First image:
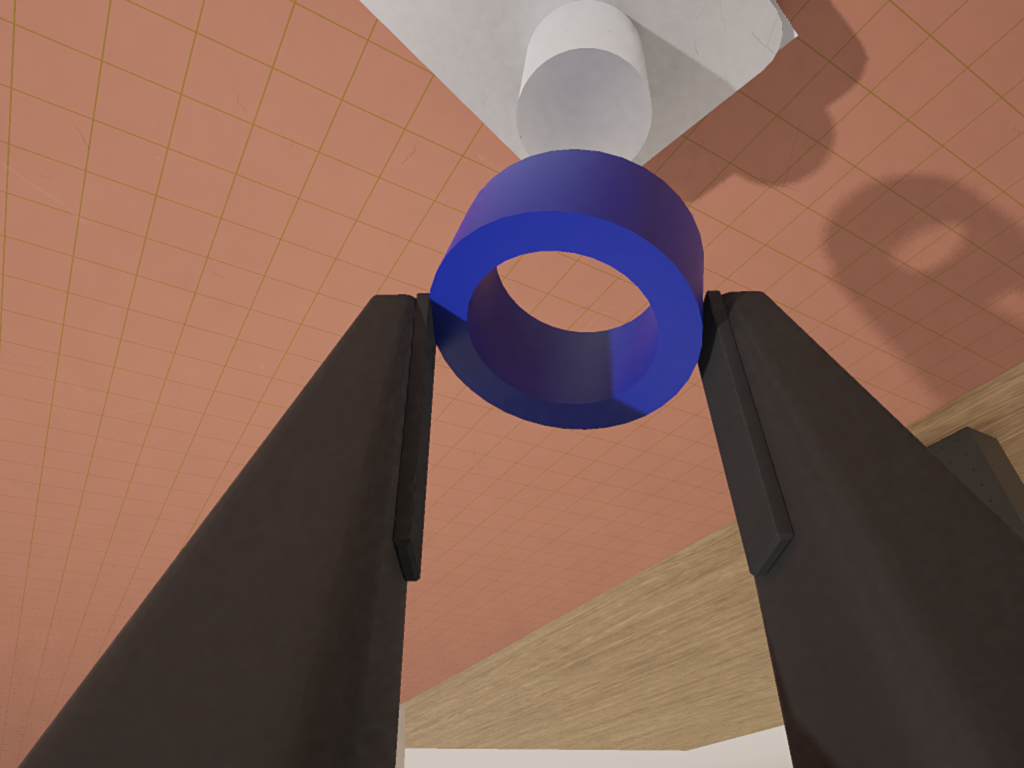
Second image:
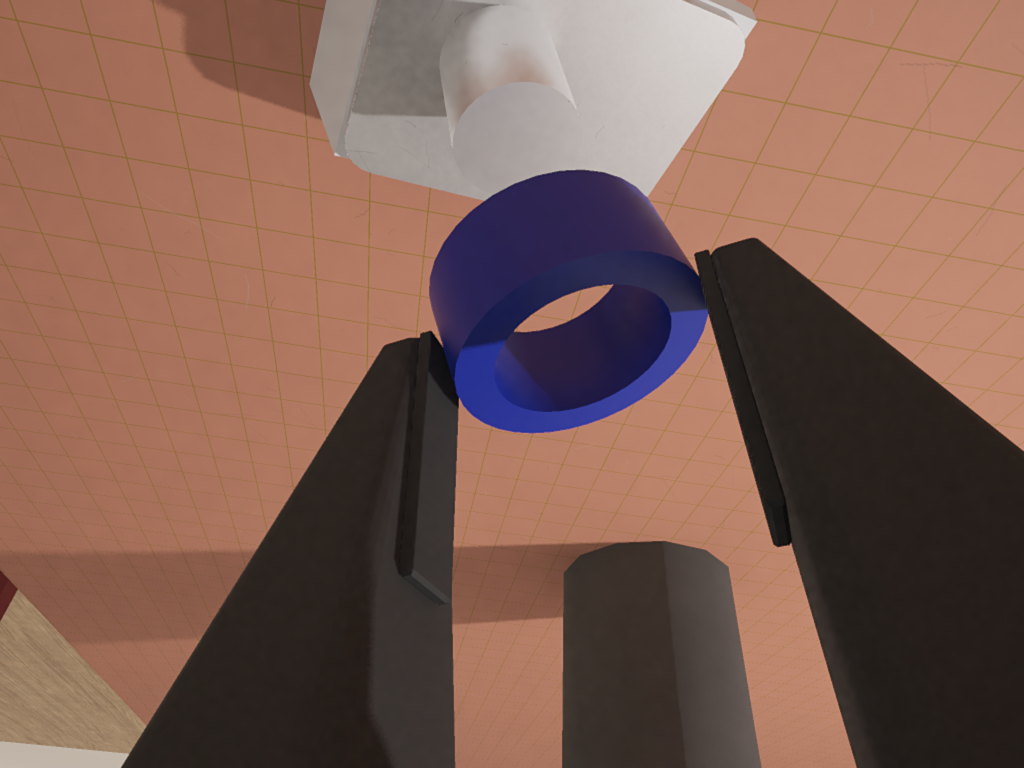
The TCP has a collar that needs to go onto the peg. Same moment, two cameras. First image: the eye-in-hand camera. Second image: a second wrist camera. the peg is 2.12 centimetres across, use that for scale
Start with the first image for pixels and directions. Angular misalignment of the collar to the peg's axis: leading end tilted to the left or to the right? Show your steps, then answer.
Leading end at (578, 264)
10 mm back along its center line: (566, 312)
If it were straight, that would be at (577, 314)
The difference has a component of 11.4 px to the left
At about 8.58 px/mm, that's 11.4 / 8.58 = 1.3 mm
Its back end leans asin(1.3 / 10) = 7° that way, so its leading end points to the right
=> right

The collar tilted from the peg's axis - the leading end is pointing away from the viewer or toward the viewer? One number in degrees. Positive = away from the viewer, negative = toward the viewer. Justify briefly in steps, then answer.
Leading end at (578, 264)
10 mm back along its center line: (566, 312)
If it were straight, that would be at (577, 314)
The difference has a component of 1.5 px toward the viewer
At about 6.72 px/mm, that's 1.5 / 6.72 = 0.2 mm
Its back end leans asin(0.2 / 10) = 1° that way, so its leading end points away from the viewer
=> 1

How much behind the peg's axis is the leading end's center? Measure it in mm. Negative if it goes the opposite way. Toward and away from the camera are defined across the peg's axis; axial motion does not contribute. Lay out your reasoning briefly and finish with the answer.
The first image: leading end at (578, 264), peg at (583, 119)
The second image: leading end at (546, 272), peg at (517, 143)
Let g be the gap along the axis, d the offset away from the first image's camera, and s the offset to the right in the first image
s ≈ -0.4 mm
In the first image it looks 17.3 mm out along the axis: 0.4 g + 0.92 d = 17.3
In the second image it looks 16.1 mm out along the axis: 0.59 g - 0.79 d + 0.17 s = 16.1
Solving: g = 33.2 mm, d = 4.4 mm
=> 4.4
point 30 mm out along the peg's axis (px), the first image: (582, 219)
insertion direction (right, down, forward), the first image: [0.08, -0.70, 0.71]
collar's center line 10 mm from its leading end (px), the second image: (572, 328)
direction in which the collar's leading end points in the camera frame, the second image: [-0.28, -0.76, 0.58]
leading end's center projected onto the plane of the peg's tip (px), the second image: (508, 120)
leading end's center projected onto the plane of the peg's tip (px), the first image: (580, 146)

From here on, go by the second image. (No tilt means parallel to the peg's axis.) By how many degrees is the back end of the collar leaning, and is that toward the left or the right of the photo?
8°, toward the right.

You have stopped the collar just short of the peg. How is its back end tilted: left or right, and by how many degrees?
Right, 8°
